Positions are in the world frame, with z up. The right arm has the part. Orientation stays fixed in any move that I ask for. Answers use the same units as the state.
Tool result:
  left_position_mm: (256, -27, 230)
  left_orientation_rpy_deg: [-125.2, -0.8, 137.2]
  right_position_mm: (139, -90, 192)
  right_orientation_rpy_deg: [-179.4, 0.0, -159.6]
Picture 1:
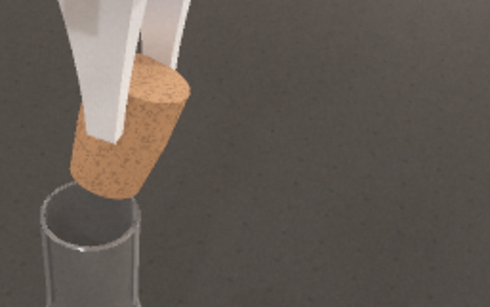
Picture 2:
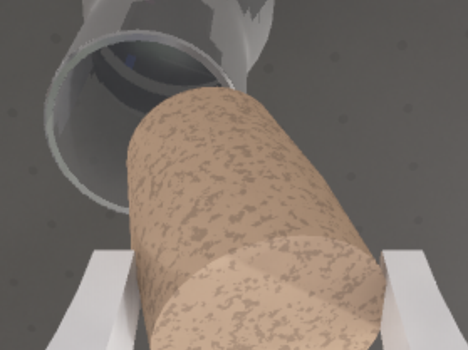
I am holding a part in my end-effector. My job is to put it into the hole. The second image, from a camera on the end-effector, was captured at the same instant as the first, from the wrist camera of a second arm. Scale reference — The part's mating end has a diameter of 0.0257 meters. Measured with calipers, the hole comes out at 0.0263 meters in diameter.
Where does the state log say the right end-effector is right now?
(139, -90, 192)
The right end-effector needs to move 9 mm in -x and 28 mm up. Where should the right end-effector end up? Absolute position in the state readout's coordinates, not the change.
(130, -90, 220)
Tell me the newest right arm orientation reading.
[-179.4, 0.0, -159.6]
